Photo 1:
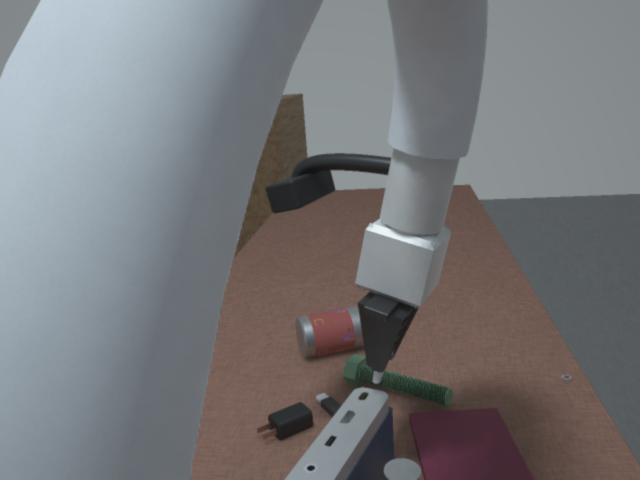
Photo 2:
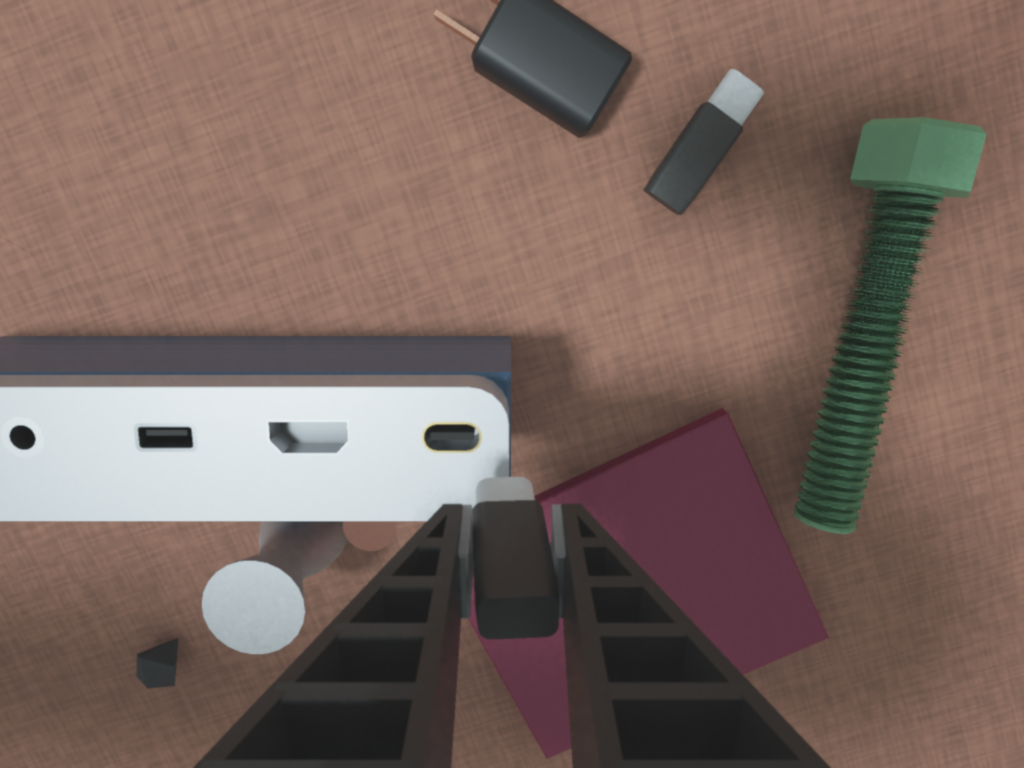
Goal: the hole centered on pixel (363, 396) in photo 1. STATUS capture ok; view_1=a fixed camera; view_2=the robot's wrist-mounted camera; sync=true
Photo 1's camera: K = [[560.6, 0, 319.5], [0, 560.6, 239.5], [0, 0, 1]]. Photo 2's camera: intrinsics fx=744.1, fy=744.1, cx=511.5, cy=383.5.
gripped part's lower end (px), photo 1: (377, 380)
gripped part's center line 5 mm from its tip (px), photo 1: (378, 375)
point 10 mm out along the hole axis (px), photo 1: (363, 386)
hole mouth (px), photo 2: (451, 437)
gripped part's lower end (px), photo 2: (503, 488)
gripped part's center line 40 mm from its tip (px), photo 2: (517, 607)
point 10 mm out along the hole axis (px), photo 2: (448, 450)
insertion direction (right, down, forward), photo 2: [0.00, -0.22, 0.98]
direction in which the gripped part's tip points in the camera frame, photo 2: [-0.07, -0.38, 0.92]
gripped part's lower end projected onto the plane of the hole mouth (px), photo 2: (504, 472)
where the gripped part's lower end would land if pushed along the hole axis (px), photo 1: (377, 390)
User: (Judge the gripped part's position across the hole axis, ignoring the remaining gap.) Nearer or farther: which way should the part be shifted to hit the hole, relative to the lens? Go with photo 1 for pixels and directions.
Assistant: Nearer
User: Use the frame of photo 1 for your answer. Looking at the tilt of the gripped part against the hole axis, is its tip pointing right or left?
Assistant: left
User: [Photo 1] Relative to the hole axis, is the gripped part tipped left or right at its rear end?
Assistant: right
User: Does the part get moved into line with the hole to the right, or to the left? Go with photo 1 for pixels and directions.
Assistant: left
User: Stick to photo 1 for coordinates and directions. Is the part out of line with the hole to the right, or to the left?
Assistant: right
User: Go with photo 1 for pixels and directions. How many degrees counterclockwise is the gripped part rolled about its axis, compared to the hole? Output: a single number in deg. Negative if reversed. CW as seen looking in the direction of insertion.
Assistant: 0.0
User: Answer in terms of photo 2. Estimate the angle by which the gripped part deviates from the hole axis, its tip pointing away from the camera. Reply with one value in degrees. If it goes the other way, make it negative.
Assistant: -9.5
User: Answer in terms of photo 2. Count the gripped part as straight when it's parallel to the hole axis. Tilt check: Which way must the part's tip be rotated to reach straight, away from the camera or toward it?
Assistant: The tip must be rotated 9.5° away from the camera.
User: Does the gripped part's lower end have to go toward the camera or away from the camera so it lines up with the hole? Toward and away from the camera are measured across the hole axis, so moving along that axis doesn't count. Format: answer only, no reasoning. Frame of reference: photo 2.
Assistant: toward
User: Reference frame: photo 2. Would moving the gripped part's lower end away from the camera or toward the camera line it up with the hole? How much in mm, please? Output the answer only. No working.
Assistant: toward, 6.8 mm
